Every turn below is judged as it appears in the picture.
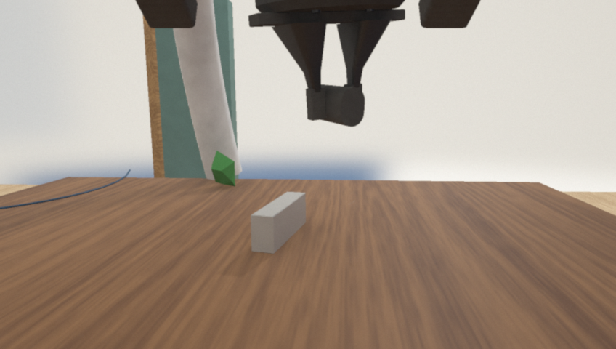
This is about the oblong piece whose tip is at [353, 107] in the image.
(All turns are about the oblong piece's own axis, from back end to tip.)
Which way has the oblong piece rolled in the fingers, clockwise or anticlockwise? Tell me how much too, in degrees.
6 degrees clockwise

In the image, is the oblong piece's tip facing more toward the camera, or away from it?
Toward

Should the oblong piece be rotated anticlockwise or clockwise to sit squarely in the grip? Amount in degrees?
6 degrees anticlockwise
